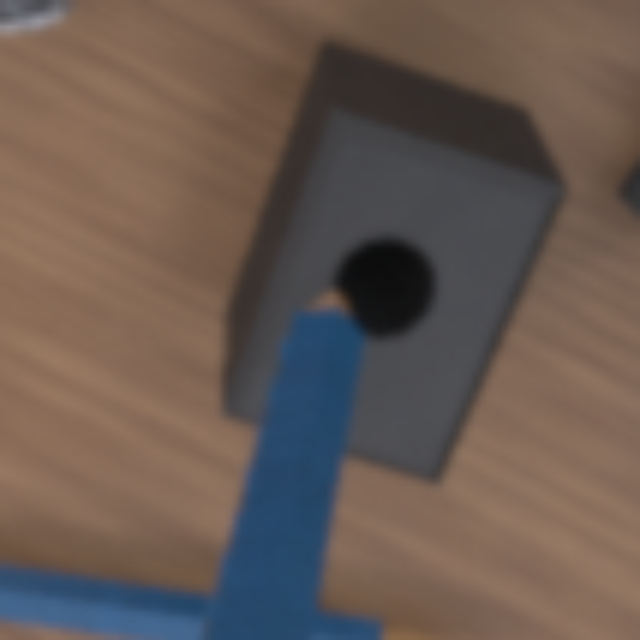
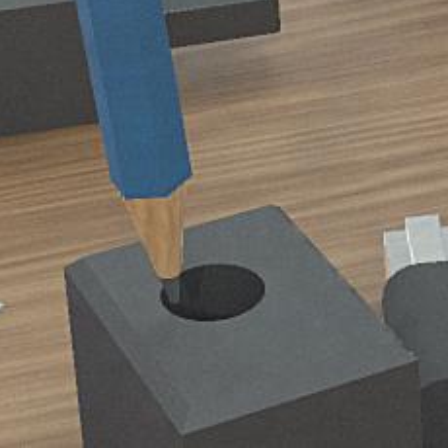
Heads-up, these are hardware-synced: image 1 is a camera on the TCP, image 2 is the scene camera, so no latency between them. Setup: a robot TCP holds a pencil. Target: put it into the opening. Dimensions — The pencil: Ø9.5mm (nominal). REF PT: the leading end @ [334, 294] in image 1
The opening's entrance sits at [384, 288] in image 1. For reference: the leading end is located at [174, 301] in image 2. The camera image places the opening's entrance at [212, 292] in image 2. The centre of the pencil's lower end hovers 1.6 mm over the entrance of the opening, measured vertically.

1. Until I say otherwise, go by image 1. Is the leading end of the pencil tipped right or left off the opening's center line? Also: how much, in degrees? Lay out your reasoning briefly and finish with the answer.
Leading end at [334, 294]
50 mm back along its center line: [297, 456]
If it were straight, that would be at [351, 453]
The difference has a component of 54.7 px left
At about 10.43 px/mm, that's 54.7 / 10.43 = 5.2 mm
Its back end leans asin(5.2 / 50) = 6° that way, so its leading end points right
Final answer: 6° right
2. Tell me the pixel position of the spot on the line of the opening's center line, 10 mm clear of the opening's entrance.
[388, 315]
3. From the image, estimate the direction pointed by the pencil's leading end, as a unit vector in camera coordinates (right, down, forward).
[0.18, -0.51, 0.84]
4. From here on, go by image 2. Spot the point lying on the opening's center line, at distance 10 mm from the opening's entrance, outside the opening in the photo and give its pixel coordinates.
[206, 219]
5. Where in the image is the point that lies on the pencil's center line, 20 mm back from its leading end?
[148, 160]
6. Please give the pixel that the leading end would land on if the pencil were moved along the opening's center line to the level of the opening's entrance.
[175, 313]
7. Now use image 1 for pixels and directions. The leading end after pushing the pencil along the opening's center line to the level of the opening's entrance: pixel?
[334, 290]
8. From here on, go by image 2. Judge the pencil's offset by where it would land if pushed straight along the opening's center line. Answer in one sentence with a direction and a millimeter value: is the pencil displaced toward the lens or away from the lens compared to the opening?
It is displaced 3.7 mm toward the lens.
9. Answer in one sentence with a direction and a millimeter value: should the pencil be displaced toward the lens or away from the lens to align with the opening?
It should be displaced 3.7 mm away from the lens.
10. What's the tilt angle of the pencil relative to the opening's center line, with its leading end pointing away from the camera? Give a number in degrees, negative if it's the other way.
+4
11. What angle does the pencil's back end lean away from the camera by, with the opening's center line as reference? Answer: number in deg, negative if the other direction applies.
-4
